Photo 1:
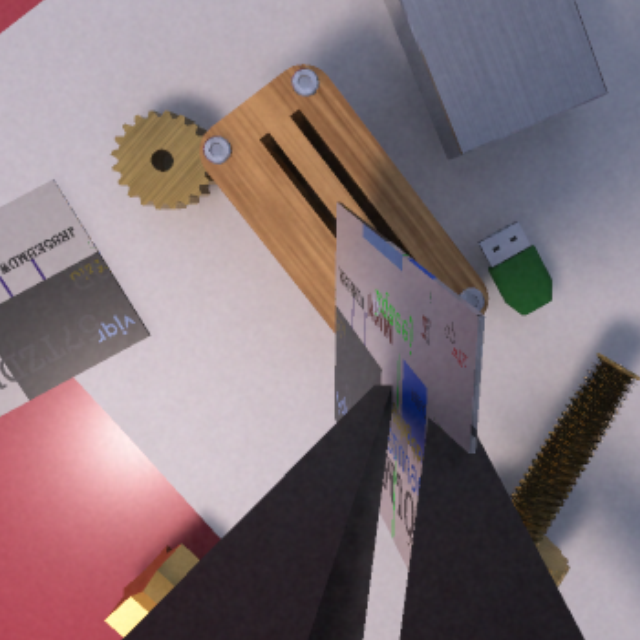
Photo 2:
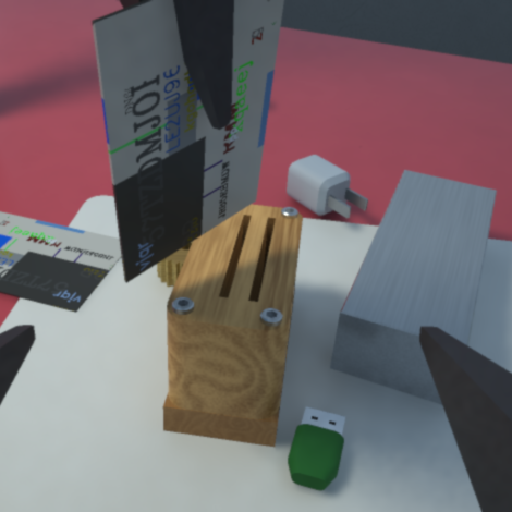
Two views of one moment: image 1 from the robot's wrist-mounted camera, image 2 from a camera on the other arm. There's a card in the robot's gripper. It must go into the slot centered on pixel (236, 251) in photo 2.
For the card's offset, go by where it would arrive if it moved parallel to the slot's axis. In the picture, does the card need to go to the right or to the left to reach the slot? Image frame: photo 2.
It needs to go to the right.

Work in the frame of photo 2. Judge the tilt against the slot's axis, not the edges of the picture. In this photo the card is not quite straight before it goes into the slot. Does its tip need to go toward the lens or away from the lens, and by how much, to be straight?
Toward the lens, 19.7°

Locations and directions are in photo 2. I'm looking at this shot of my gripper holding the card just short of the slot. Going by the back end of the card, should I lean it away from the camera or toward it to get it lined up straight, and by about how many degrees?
Away from the camera, 19.7°

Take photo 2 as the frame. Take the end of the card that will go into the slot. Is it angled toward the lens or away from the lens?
Away from the lens

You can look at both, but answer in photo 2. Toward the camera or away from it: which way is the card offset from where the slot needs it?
Toward

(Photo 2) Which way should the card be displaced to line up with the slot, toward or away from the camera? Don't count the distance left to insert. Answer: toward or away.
away

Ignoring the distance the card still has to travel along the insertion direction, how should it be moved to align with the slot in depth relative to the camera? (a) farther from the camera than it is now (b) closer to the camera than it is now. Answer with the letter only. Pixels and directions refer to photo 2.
a

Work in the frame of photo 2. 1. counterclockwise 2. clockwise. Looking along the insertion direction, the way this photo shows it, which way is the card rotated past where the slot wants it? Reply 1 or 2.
2

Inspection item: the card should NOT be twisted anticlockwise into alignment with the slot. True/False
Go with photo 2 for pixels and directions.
False

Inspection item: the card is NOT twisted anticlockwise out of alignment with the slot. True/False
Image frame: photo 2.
True
